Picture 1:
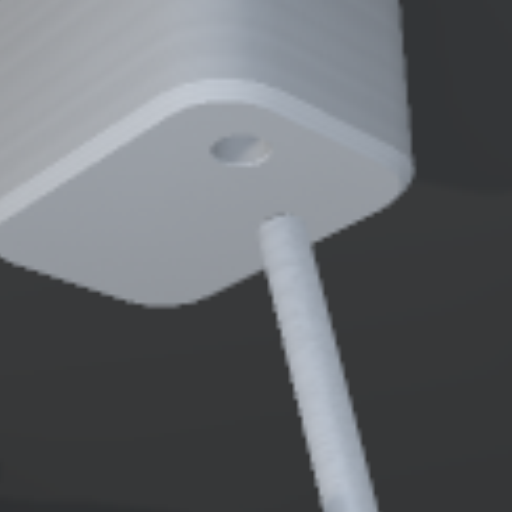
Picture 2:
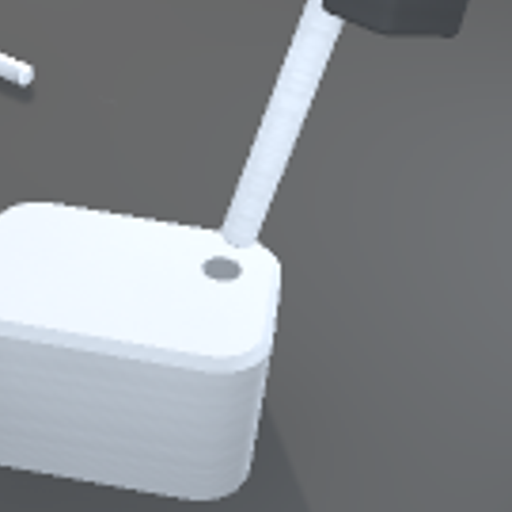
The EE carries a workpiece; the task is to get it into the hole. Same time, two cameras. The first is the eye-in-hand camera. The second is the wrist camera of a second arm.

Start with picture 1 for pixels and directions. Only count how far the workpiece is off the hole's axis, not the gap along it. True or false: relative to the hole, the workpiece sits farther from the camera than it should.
True

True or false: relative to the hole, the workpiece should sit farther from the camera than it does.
False

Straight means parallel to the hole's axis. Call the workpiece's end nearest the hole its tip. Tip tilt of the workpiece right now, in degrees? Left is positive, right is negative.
+9°

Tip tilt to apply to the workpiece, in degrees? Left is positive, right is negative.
-9°

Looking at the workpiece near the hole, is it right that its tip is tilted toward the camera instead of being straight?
No

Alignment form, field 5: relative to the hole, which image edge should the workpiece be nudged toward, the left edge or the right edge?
Left edge

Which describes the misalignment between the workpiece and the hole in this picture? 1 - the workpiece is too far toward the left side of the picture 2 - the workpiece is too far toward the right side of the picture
2
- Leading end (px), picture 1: (280, 223)
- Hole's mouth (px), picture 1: (241, 151)
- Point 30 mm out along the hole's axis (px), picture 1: (259, 467)
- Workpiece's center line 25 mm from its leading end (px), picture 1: (341, 471)
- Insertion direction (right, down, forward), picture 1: [-0.07, -0.97, 0.21]
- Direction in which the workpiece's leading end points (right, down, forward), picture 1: [-0.23, -0.92, 0.31]
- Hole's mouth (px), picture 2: (221, 268)
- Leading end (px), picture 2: (236, 240)
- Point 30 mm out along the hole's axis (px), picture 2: (251, 59)
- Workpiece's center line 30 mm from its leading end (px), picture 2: (317, 31)
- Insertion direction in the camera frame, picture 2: [-0.11, 0.83, 0.54]
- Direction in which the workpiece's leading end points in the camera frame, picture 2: [-0.28, 0.77, 0.57]
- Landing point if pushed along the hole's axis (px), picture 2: (229, 283)
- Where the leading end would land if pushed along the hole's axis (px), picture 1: (276, 156)
